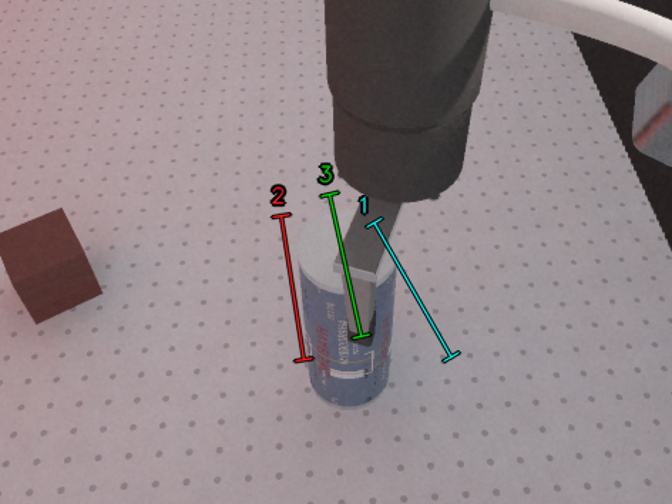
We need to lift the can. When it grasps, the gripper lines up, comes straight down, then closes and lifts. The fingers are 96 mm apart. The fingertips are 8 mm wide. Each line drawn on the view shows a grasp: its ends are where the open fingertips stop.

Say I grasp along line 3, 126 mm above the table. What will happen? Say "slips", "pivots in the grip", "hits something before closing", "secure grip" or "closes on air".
secure grip
